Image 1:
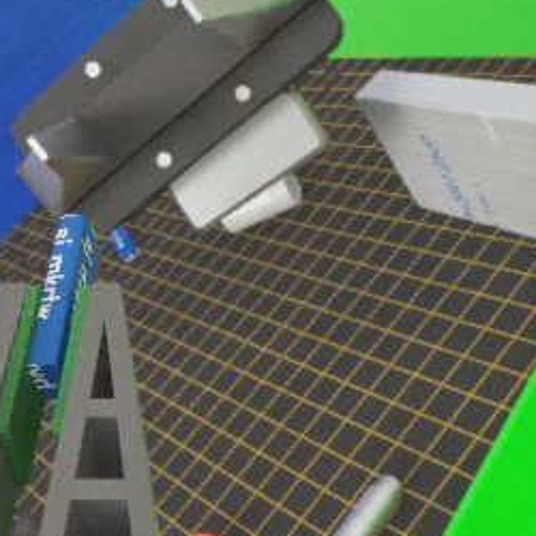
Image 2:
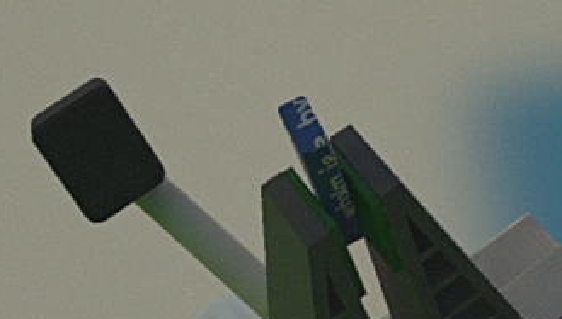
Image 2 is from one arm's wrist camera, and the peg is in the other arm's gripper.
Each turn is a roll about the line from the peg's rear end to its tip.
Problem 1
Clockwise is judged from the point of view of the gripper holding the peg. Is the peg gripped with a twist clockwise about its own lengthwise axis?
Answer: no
